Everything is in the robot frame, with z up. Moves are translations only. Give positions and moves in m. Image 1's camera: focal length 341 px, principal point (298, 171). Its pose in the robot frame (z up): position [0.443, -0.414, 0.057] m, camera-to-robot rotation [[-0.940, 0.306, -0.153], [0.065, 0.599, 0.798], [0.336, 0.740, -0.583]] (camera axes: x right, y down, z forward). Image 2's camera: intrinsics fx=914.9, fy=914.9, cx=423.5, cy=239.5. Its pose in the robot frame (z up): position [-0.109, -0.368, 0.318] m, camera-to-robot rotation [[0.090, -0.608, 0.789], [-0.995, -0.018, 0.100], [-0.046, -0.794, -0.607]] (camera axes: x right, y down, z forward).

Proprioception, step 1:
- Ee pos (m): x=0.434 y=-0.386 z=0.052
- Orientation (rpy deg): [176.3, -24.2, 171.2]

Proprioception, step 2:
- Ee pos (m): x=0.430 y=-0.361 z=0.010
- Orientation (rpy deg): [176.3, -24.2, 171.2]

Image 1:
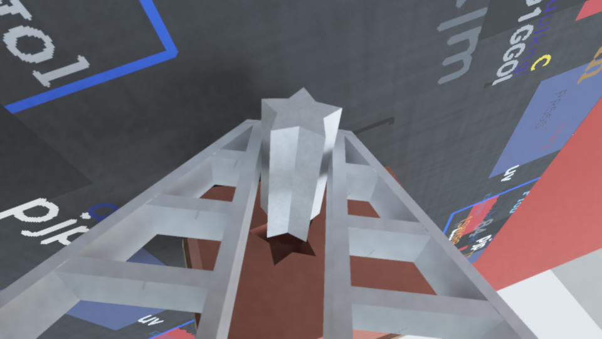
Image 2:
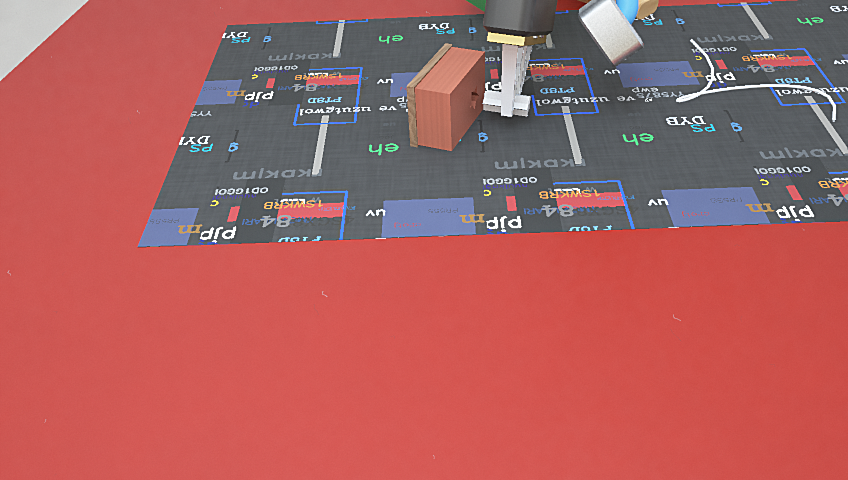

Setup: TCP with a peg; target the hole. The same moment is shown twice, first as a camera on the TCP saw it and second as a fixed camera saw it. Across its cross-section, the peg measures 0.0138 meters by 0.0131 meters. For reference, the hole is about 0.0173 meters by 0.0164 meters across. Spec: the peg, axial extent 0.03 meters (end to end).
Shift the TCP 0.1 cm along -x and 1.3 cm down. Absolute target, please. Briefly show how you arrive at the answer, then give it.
Now at x=0.430 y=-0.361 z=0.010
Move by x=-0.001 y=0.000 z=-0.013
x: 0.430 - 0.001 = 0.429
y: -0.361 + 0.000 = -0.361
z: 0.010 - 0.013 = -0.003
Final answer: x=0.429 y=-0.361 z=-0.003
